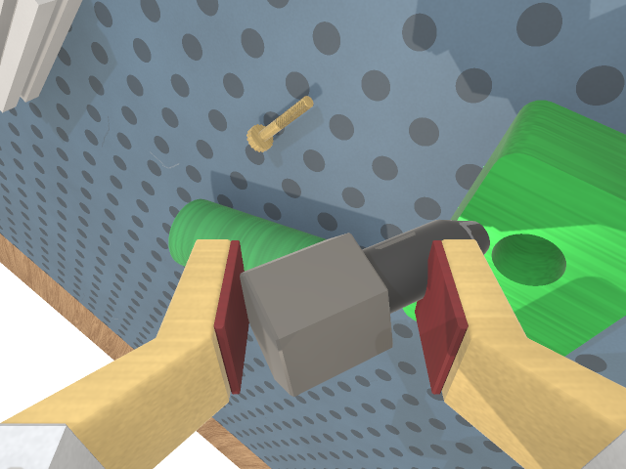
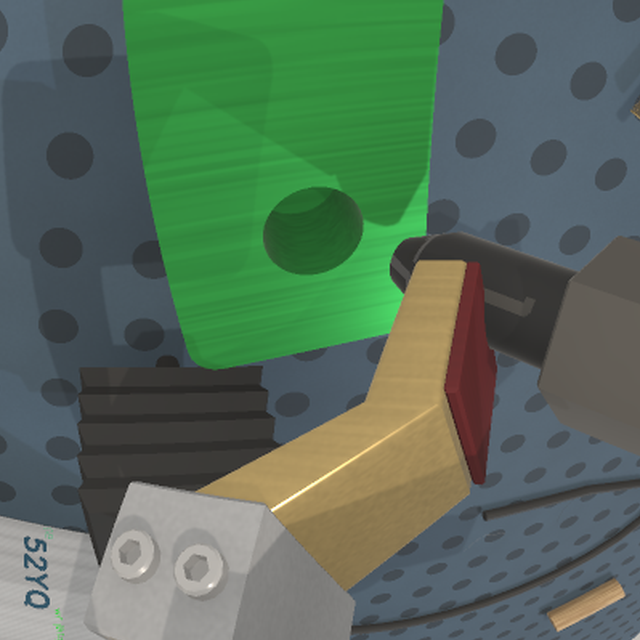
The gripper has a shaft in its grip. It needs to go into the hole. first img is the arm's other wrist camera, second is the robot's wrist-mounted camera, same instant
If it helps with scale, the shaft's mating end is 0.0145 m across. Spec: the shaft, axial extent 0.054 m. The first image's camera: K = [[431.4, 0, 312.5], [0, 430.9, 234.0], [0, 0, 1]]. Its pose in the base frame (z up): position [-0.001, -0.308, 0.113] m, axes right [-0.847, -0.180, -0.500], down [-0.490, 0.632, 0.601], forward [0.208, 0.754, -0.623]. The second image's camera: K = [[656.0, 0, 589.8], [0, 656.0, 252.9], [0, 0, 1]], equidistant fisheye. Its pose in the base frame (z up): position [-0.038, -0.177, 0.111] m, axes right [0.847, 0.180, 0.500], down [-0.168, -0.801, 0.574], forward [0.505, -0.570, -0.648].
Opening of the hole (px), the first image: (527, 260)
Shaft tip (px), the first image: (476, 237)
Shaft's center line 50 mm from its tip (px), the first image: (278, 324)
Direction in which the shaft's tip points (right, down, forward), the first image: [0.89, -0.34, 0.32]
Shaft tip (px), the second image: (406, 261)
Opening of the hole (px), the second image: (313, 232)
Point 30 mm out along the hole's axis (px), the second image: (363, 370)
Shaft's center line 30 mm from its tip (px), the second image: (574, 326)
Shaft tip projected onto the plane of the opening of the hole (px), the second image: (395, 240)
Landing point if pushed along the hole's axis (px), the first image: (483, 222)

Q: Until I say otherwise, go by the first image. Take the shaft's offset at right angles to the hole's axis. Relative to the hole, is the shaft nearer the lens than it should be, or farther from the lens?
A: Nearer

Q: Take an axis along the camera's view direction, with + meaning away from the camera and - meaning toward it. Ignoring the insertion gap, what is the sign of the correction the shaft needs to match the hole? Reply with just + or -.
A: +

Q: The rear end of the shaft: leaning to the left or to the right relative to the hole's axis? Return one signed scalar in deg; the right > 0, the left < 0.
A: -32.6

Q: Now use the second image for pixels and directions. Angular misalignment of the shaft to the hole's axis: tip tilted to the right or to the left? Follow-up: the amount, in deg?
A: Left, 32.6°
